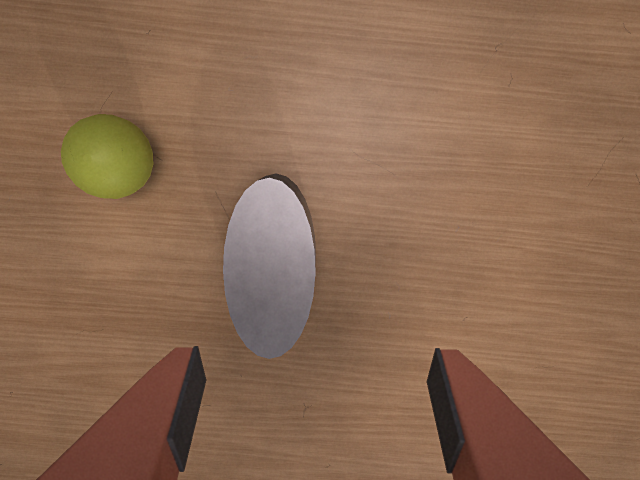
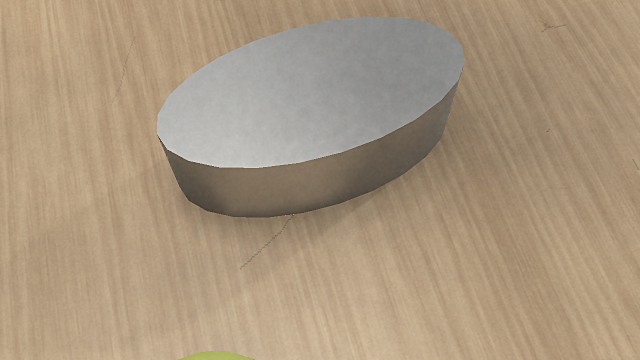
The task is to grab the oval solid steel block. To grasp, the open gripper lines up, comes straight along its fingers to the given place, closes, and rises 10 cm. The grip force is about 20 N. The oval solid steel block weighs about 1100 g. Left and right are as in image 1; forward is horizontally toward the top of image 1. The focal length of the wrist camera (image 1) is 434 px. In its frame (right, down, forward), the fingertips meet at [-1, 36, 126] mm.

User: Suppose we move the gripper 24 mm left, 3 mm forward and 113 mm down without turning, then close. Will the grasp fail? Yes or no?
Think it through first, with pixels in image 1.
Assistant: Open fingertips: [212, 256] and [333, 257]
Their height above the table: 32 mm
Way in: clear.
The fingers overlap it by 8 mm from their tips.
Width at the pads: 49 mm
Once gripped, the pads press on it head-on.
Weight: about 1100 g
Center of mass: [272, 263]
The pads can hold that.
Answer: No

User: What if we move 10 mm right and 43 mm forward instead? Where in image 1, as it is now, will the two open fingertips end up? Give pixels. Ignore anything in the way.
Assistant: [231, 216] and [477, 218]

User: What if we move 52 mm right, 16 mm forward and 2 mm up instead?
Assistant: [383, 312] and [621, 314]

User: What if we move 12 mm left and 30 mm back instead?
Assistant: [168, 454] and [384, 455]

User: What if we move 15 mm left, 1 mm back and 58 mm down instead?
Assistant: [203, 298] and [360, 300]

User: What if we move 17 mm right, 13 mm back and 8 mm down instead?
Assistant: [265, 387] and [475, 388]

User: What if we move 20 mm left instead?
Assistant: [135, 363] and [363, 365]
